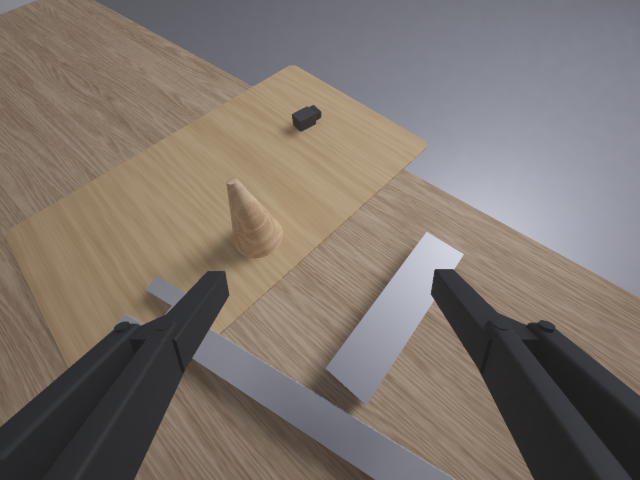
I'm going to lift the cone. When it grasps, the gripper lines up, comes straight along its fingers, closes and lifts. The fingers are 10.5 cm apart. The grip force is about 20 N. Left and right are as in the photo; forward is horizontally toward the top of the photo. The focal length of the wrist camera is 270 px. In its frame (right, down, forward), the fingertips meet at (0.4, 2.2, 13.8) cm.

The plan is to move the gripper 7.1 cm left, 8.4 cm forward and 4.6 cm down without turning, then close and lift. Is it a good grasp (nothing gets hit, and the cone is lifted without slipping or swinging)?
Yes
